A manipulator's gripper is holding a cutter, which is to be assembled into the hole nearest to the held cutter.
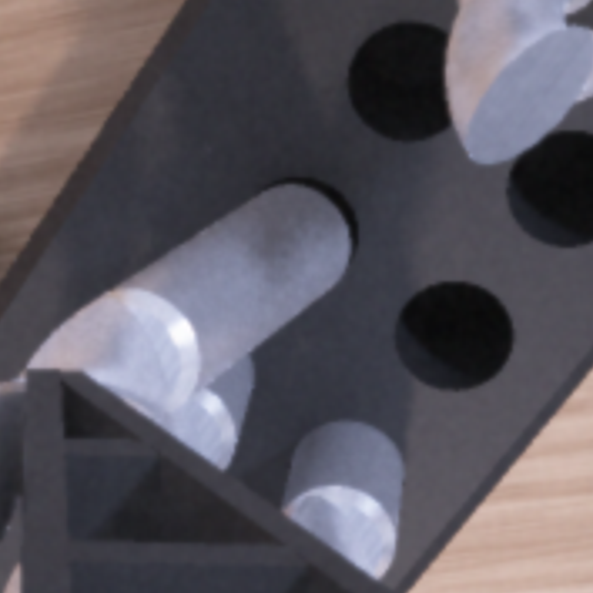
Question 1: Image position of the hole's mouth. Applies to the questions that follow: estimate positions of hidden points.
(299, 233)
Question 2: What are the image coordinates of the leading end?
(298, 238)
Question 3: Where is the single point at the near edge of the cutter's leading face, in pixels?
(310, 196)
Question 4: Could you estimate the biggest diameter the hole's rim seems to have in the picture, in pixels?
119
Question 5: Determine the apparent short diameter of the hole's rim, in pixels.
112
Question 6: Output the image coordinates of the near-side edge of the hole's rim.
(315, 179)
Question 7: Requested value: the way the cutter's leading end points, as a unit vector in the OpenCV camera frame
[0.46, -0.34, 0.82]
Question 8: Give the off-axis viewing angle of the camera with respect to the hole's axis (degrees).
19
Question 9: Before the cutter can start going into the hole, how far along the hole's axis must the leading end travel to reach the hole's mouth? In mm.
1.4 mm
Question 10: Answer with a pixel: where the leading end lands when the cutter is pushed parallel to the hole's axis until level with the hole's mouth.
(300, 234)
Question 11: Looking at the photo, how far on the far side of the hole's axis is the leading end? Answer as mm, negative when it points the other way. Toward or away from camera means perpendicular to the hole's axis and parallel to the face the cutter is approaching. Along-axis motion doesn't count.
0.0
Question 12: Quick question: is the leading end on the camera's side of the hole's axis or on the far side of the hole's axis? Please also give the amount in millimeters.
0.0 mm
